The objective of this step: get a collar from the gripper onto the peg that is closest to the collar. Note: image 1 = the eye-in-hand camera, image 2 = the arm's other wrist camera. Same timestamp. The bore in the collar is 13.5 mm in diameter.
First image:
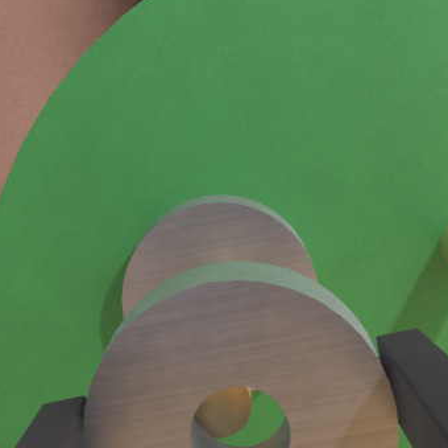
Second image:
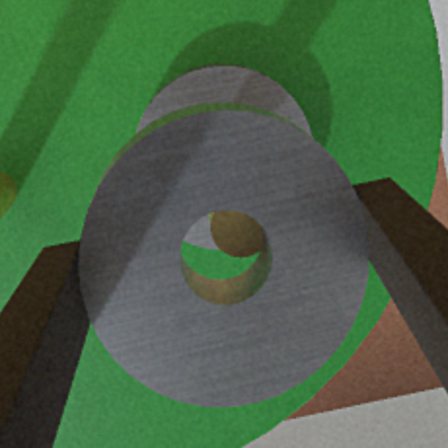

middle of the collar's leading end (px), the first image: (241, 402)
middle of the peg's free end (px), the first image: (218, 406)
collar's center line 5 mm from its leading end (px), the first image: (240, 419)
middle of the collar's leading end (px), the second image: (220, 236)
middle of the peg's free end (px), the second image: (241, 226)
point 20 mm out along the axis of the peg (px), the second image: (253, 276)
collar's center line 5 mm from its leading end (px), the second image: (223, 247)
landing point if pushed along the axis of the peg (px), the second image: (220, 233)
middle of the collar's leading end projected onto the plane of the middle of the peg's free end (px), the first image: (240, 398)
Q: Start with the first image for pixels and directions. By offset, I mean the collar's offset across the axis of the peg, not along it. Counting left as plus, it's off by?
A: -3.3 mm
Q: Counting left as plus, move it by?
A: 3.3 mm
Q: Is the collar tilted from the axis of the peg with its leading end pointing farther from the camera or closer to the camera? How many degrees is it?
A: closer, 0.5°
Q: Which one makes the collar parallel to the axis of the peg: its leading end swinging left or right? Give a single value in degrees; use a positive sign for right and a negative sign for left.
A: -2.0
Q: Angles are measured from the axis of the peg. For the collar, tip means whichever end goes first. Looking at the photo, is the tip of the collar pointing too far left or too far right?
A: It's pointing too far right.
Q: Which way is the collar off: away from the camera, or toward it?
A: toward
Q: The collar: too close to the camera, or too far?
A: Too close
